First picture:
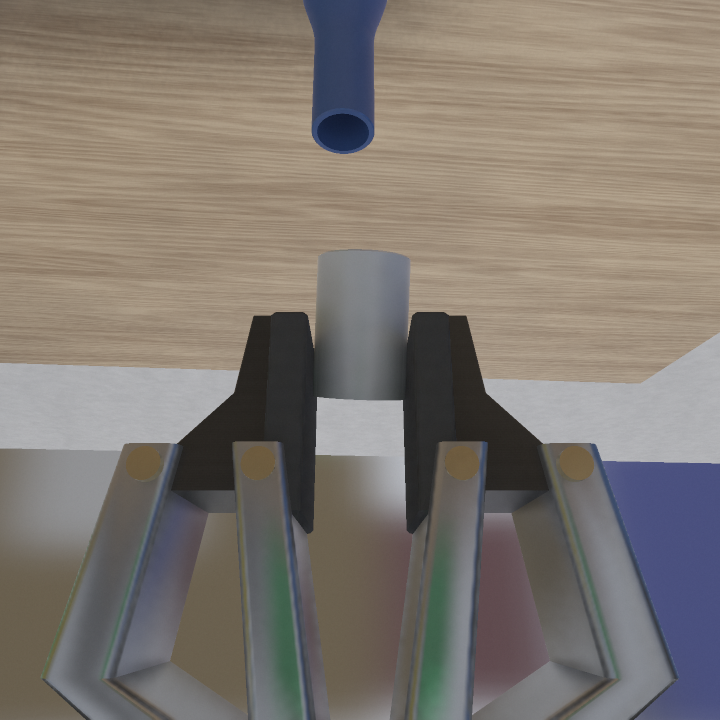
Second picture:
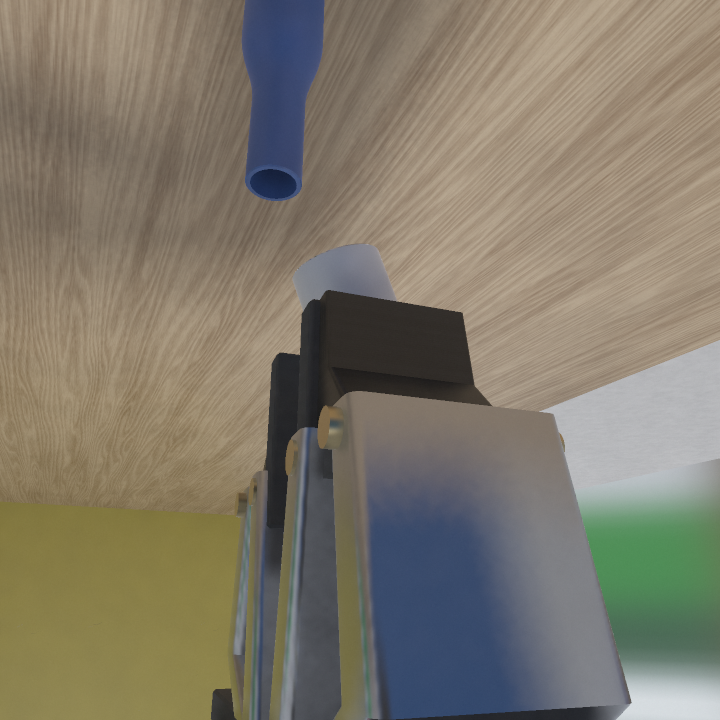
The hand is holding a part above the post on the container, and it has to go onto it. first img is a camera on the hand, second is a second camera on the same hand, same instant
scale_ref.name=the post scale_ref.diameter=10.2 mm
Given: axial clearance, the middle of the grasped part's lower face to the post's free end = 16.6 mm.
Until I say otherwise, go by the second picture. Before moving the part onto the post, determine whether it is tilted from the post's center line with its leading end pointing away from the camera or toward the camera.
Toward
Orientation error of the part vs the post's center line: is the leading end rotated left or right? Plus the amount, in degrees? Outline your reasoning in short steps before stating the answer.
Leading end at [335, 265]
10 mm back along its center line: [354, 318]
If it were straight, that would be at [334, 318]
The difference has a component of 20.6 px right
At about 5.98 px/mm, that's 20.6 / 5.98 = 3.4 mm
Its tail end leans asin(3.4 / 10) = 20° that way, so its leading end points left
Answer: Left, 20°
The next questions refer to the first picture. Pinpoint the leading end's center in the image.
[364, 257]
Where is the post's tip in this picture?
[343, 133]
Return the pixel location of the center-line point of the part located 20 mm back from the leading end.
[359, 376]
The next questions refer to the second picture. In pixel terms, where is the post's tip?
[273, 184]
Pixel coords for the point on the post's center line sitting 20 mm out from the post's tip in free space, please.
[267, 281]
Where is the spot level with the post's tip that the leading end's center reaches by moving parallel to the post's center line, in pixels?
[336, 185]
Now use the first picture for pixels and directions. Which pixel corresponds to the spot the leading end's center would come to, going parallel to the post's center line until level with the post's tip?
[364, 177]
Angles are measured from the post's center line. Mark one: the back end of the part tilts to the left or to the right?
left
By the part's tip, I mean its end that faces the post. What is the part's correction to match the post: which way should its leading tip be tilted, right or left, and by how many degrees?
Left, 2 degrees
